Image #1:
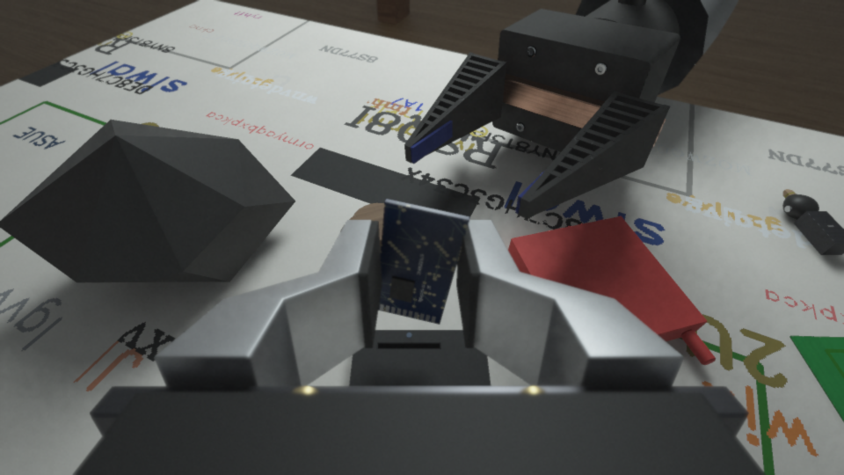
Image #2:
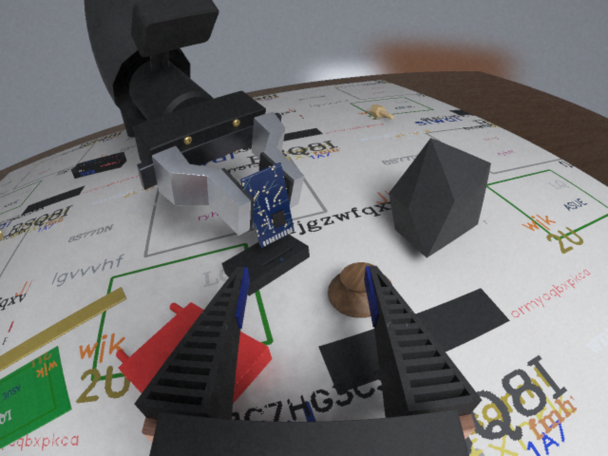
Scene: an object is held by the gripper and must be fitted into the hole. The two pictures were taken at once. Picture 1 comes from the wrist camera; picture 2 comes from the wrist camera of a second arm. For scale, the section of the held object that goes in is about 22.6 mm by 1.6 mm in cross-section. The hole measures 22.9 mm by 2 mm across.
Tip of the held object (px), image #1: (408, 315)
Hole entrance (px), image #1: (408, 345)
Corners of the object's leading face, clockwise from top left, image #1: (377, 306), (440, 321), (439, 325), (375, 310)
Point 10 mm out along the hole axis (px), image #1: (408, 333)
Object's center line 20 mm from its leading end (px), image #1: (414, 278)
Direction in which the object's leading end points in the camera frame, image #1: [-0.12, 0.71, 0.69]
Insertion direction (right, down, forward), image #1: [-0.01, 0.65, 0.76]
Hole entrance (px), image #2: (277, 256)
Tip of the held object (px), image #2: (277, 238)
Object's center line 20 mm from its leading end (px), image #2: (271, 213)
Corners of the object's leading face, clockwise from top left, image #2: (260, 246), (293, 229), (294, 231), (261, 248)
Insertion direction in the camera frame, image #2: [0.10, 0.81, 0.59]
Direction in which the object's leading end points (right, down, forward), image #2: [0.12, 0.71, 0.70]
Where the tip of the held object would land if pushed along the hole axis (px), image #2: (281, 259)
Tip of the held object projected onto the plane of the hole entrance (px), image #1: (408, 336)

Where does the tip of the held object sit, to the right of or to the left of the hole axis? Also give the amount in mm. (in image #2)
2.0 mm right

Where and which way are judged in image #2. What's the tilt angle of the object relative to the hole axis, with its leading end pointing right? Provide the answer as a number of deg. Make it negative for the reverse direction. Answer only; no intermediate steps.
3

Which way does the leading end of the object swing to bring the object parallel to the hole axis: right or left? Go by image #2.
Left

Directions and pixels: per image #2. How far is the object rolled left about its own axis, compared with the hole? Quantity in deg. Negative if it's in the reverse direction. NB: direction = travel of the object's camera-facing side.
11

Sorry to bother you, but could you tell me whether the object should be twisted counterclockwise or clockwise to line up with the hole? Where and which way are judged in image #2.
Counterclockwise

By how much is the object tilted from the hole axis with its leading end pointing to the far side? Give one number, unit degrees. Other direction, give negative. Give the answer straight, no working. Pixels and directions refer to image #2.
8

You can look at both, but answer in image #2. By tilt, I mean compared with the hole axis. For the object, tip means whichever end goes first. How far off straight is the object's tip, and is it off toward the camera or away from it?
8°, away from the camera

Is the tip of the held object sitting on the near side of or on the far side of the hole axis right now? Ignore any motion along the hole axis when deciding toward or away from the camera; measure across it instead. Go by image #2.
Near side

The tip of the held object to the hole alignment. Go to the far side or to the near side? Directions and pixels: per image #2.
Far side

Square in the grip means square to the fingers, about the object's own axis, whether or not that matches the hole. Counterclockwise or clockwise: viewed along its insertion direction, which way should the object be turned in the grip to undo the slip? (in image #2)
It should be turned counterclockwise in the grip.

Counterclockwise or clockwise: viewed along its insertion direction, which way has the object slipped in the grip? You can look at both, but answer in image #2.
It has slipped clockwise in the grip.

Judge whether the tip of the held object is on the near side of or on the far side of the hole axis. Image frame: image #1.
Far side

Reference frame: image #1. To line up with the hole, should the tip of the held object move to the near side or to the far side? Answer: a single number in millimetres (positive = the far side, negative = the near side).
-3.7

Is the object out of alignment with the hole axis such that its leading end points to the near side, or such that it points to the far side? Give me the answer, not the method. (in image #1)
Near side

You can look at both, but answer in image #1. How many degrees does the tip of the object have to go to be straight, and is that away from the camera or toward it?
5°, away from the camera
